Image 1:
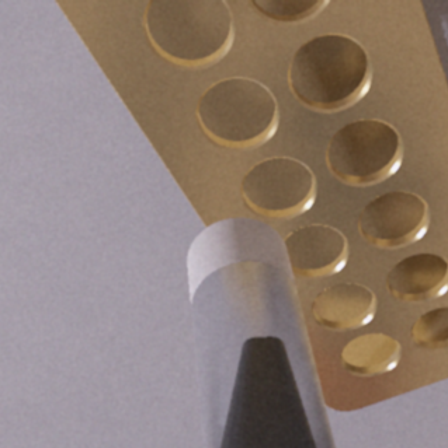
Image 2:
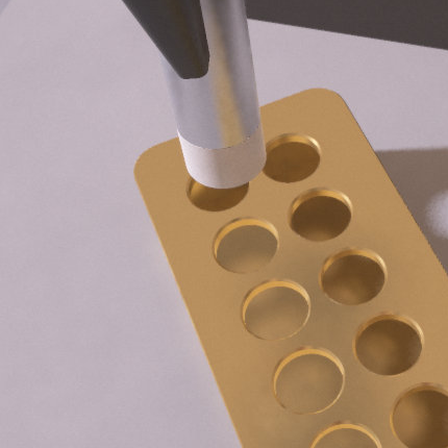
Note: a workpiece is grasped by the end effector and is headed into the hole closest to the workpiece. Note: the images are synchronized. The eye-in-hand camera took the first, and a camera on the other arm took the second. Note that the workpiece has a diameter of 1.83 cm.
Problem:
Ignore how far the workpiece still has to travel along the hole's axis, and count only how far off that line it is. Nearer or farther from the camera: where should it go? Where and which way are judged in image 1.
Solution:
farther
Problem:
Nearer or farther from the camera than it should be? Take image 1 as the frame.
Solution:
nearer
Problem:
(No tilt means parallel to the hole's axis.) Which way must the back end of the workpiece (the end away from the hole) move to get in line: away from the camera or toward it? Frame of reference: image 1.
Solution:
Away from the camera
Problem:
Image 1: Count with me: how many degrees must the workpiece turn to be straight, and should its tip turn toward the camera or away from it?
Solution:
4 degrees, toward the camera.
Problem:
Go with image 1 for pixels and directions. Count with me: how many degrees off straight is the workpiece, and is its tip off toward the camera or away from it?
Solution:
4 degrees, away from the camera.
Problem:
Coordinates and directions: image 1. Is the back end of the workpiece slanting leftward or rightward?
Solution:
It slants rightward.
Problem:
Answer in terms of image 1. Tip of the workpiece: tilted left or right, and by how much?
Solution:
Left by 3°
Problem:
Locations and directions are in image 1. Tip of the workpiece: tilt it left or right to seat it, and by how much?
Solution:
Right by 3°
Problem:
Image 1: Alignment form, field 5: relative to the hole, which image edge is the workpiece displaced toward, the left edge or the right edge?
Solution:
Left edge
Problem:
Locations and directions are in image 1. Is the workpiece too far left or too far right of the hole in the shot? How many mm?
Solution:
Left, 2.6 mm
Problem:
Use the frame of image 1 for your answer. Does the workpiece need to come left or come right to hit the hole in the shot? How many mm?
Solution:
Right, 2.6 mm
